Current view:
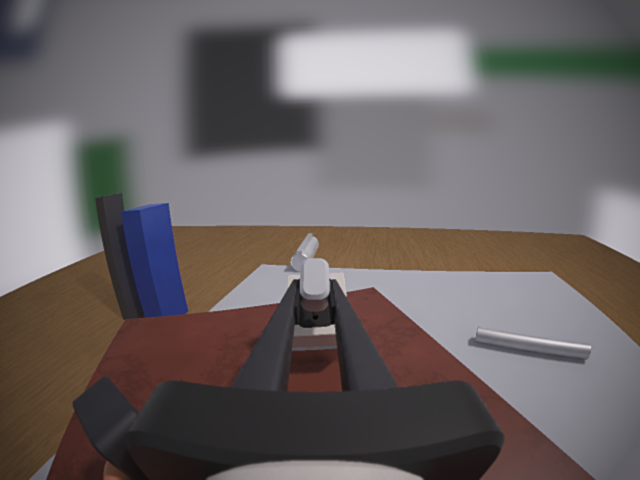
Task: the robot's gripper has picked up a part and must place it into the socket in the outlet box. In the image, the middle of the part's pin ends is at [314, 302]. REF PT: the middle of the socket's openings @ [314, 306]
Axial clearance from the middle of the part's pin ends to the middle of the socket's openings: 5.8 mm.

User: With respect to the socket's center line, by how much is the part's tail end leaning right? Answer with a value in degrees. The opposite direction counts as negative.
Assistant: 0

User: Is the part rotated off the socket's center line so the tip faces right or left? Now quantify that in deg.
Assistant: 0°
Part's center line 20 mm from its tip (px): [314, 290]
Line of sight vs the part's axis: 26°
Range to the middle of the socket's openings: 22.6 cm
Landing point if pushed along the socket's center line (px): [314, 305]
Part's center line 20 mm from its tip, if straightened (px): [314, 290]
